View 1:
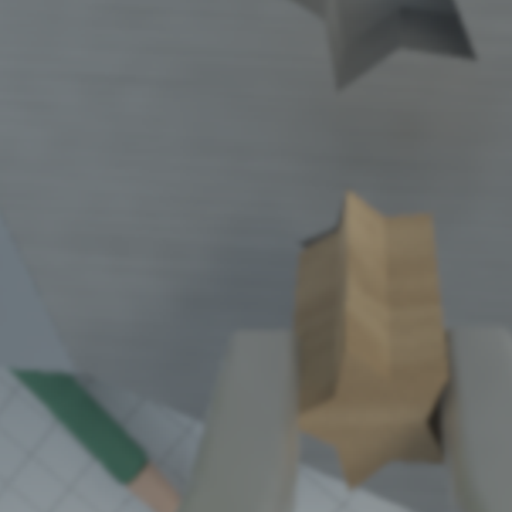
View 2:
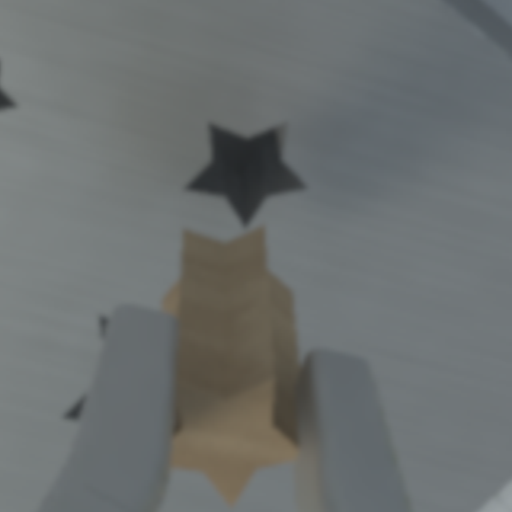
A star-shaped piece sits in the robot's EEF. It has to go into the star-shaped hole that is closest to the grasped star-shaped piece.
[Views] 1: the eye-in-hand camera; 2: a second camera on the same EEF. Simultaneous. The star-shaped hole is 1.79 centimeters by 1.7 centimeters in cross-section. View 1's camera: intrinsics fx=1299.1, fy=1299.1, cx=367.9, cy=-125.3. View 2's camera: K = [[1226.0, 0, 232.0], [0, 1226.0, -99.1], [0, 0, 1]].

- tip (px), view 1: (372, 251)
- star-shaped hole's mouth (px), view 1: (366, 248)
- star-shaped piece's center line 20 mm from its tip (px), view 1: (374, 355)
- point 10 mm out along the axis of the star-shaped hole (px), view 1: (363, 291)
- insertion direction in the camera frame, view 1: [0.04, -0.28, 0.96]
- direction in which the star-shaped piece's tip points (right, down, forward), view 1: [-0.01, -0.28, 0.96]
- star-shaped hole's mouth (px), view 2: (246, 170)
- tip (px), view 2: (226, 275)
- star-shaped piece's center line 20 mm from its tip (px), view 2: (227, 375)
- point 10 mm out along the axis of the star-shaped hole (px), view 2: (251, 208)
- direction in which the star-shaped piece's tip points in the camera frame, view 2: [-0.01, -0.28, 0.96]
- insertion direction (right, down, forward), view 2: [-0.05, -0.29, 0.96]
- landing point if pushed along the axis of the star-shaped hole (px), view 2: (222, 218)
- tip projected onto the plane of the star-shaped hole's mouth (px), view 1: (375, 194)

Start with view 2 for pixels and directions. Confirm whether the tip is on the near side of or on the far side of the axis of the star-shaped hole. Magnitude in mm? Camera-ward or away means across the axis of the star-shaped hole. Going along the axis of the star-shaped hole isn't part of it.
7.2 mm to the far side

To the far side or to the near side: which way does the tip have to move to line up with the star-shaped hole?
near side

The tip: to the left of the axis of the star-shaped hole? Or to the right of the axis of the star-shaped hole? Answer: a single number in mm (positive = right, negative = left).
-4.1

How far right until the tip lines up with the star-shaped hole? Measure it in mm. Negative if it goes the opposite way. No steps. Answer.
4.1

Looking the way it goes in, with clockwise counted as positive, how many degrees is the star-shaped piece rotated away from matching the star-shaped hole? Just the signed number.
-4

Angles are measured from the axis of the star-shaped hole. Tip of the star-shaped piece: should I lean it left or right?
Left.

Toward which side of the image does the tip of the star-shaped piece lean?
Right

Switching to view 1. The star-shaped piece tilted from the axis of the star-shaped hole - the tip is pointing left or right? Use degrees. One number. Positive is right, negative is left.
-3

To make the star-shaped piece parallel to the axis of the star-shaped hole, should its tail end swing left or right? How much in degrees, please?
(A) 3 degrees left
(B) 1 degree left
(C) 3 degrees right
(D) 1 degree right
A
